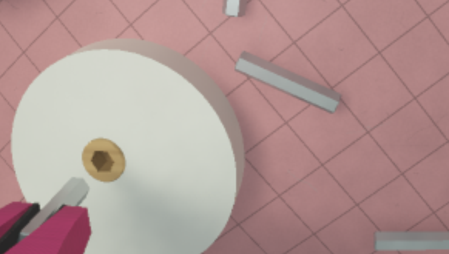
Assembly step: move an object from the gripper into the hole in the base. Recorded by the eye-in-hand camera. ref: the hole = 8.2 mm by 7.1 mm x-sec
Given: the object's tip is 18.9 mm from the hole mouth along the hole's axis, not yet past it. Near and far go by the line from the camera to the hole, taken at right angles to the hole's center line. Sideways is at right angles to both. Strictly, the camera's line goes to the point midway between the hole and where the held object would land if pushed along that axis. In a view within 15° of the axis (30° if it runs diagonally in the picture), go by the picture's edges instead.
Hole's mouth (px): (102, 161)
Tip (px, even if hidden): (79, 186)
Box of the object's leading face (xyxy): [70, 178, 88, 195]
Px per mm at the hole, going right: 3.1
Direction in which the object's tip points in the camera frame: [0.02, -0.29, 0.96]
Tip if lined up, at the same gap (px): (79, 186)
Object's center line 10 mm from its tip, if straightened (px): (66, 201)
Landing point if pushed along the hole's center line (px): (102, 161)
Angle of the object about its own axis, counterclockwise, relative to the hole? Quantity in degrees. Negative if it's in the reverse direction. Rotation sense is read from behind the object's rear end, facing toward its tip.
0
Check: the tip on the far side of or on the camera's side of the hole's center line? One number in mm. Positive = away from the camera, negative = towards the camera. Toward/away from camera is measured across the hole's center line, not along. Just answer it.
0.0
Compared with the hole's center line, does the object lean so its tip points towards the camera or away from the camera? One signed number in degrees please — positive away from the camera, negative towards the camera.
0
